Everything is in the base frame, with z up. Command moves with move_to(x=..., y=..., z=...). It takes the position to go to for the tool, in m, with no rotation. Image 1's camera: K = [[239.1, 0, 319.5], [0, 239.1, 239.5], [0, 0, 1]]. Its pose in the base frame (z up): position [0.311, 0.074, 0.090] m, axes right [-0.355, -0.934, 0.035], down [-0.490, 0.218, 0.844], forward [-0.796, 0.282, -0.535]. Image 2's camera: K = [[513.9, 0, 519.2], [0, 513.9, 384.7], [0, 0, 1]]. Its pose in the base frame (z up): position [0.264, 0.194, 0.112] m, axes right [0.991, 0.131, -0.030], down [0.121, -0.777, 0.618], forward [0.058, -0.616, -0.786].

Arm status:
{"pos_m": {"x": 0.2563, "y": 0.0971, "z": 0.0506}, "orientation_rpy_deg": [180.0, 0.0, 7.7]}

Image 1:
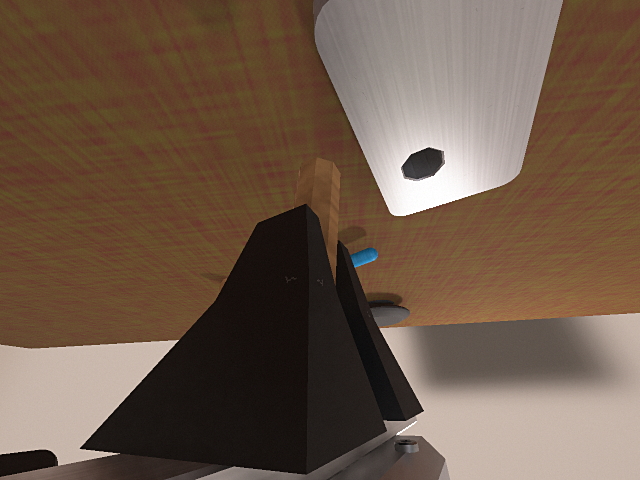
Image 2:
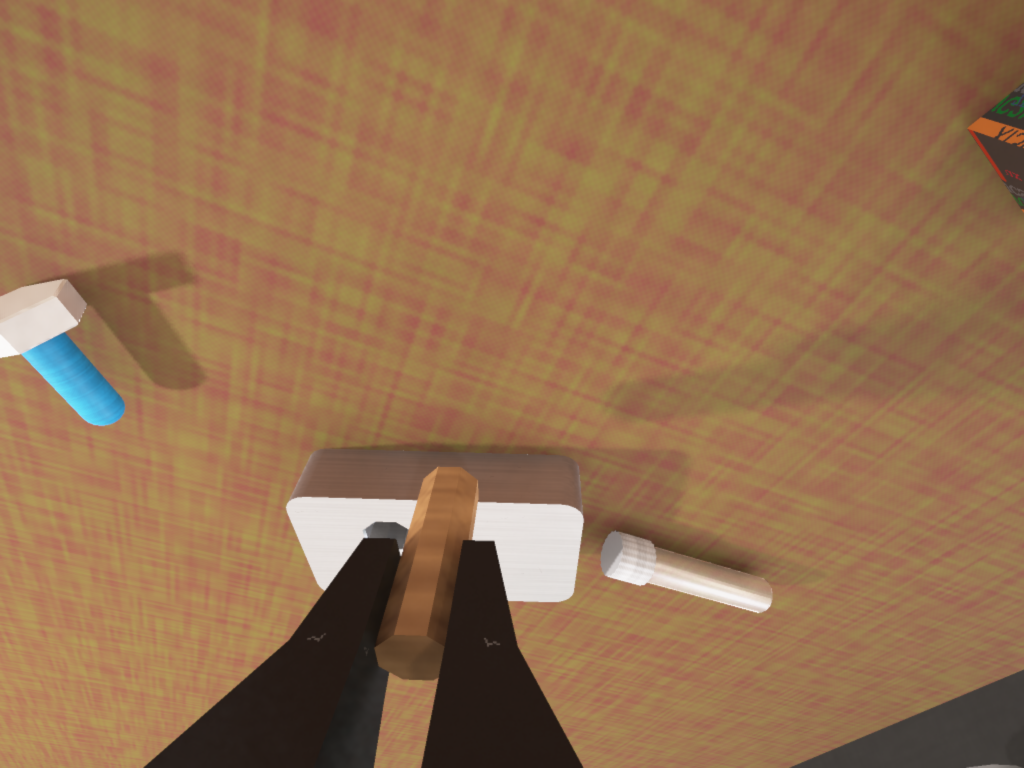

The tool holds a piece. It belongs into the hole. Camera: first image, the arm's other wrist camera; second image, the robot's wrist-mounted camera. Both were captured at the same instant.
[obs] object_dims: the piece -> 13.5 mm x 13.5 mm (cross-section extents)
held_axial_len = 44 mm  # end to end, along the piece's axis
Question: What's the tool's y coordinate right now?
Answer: 0.0971

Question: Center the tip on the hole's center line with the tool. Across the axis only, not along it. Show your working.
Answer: Now at {"x": 0.2563, "y": 0.0971, "z": 0.0506}
Move by {"x": -0.0182, "y": -0.0355, "z": 0.0000}
x: 0.2563 - 0.0182 = 0.2381
y: 0.0971 - 0.0355 = 0.0616
z: 0.0506 + 0.0000 = 0.0506
So: move_to(x=0.2381, y=0.0616, z=0.0506)
